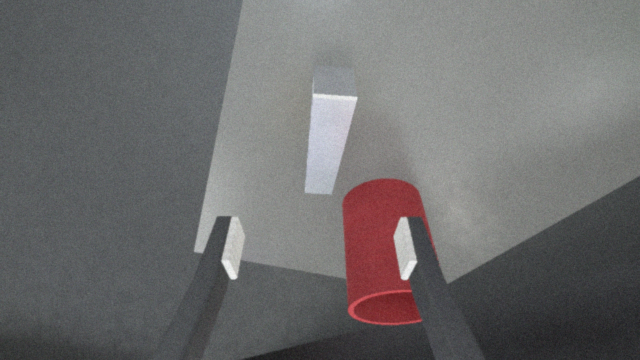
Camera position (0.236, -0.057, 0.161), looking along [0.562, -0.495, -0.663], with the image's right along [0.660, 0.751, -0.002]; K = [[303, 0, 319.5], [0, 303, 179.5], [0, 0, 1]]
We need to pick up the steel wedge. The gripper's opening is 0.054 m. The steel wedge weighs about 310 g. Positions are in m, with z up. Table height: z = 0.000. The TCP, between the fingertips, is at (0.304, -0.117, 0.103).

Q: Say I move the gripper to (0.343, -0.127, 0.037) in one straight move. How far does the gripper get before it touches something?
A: All the way
